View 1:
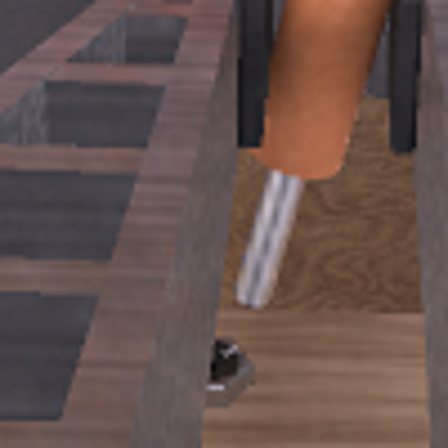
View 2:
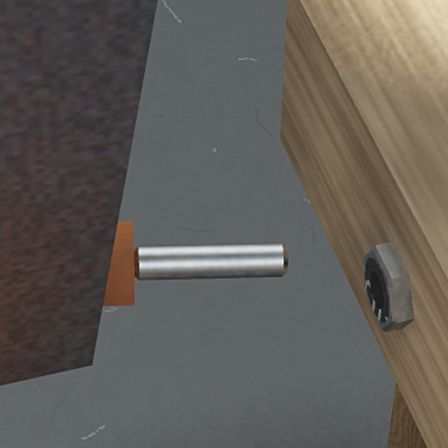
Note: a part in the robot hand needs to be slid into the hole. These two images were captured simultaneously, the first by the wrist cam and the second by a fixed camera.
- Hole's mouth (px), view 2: (377, 289)
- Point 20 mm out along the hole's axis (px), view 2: (215, 325)
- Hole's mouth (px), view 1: (203, 360)
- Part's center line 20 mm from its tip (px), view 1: (299, 135)
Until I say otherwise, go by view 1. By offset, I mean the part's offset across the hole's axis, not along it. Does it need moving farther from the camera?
Yes.
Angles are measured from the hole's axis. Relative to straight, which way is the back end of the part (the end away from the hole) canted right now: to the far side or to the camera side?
Camera side
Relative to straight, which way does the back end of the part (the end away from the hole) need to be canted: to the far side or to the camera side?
Far side
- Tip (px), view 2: (286, 259)
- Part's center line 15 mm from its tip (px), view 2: (159, 262)
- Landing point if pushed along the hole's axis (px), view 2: (364, 243)
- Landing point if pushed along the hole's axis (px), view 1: (249, 377)
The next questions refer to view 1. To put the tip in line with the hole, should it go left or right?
Left
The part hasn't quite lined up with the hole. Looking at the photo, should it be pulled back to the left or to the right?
It should be pulled back to the left.
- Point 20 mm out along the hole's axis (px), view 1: (203, 197)
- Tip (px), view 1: (250, 299)
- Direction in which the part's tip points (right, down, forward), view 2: [0.99, -0.02, 0.10]
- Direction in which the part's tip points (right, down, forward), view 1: [-0.27, 0.88, 0.40]
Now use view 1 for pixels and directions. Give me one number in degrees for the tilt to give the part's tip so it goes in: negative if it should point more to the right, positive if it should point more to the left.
-13.2°
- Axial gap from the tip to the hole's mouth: 9.7 mm
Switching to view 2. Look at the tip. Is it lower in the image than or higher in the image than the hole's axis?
Higher
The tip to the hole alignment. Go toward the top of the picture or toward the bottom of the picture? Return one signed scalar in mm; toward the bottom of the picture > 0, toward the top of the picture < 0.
5.7
